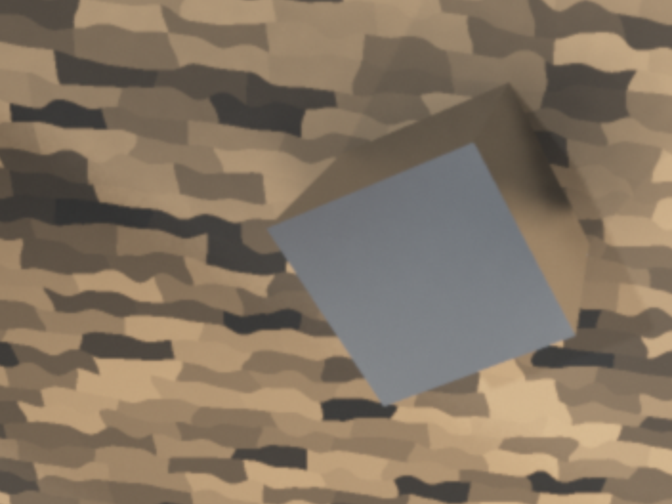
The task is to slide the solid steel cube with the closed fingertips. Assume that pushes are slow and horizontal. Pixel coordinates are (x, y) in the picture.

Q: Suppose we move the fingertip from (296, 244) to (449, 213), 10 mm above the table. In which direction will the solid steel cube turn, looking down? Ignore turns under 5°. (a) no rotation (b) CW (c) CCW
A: a

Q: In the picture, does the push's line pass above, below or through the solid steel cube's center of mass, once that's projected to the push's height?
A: Through it

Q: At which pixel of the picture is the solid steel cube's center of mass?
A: (449, 237)

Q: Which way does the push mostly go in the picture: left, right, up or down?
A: right
